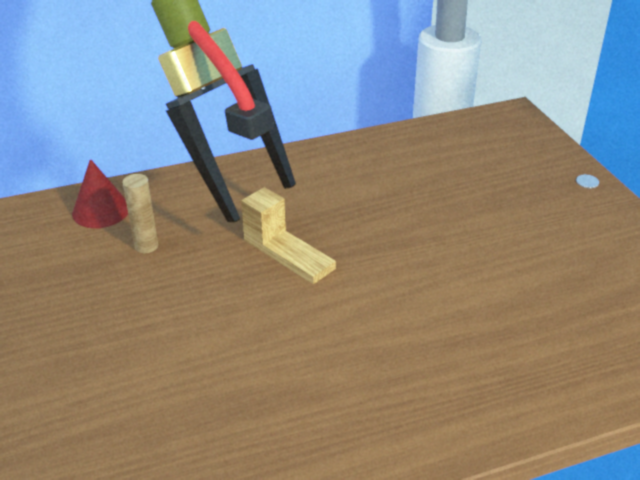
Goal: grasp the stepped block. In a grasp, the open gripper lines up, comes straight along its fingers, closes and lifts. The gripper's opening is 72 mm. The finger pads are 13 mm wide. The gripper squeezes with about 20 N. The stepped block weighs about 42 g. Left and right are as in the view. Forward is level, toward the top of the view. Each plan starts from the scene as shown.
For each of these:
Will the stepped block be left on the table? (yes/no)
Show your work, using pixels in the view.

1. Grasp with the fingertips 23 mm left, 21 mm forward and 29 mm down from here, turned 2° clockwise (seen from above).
Open fingertips: [216, 229] and [268, 199]
Their height above the table: 18 mm
Way in: clear.
Between the pads: nothing. They close 12 mm to the side of it.
Answer: yes

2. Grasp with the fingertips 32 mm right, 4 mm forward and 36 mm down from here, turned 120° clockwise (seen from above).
Open fingertips: [286, 209] and [306, 249]
Their height above the table: 11 mm
Way in: a finger hits the stepped block at [312, 252].
Answer: yes
